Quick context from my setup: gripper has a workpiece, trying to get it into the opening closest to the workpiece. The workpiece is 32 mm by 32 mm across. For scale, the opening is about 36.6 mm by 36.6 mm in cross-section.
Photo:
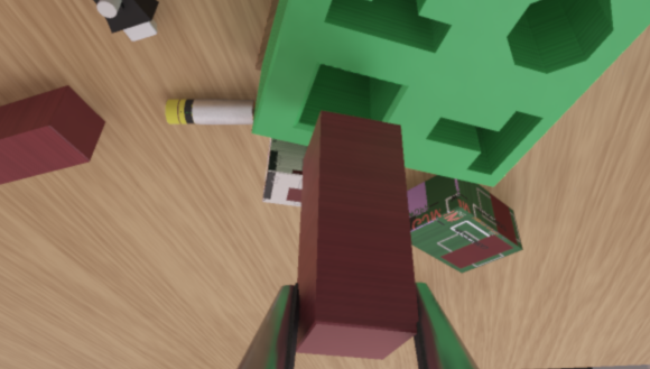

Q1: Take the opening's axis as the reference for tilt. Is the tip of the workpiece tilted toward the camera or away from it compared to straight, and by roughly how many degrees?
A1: Toward the camera, 3.4°
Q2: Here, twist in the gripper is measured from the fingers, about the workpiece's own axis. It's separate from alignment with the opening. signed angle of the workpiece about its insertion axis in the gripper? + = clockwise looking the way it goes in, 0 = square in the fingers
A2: +17.3°
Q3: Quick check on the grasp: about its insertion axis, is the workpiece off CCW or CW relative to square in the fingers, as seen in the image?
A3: CW
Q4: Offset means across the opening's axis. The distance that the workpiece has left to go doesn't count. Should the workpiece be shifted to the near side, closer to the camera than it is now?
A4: No
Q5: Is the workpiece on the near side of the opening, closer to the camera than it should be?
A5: Yes
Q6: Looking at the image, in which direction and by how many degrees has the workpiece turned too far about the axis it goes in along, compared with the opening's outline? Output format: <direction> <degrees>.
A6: counterclockwise 2.8
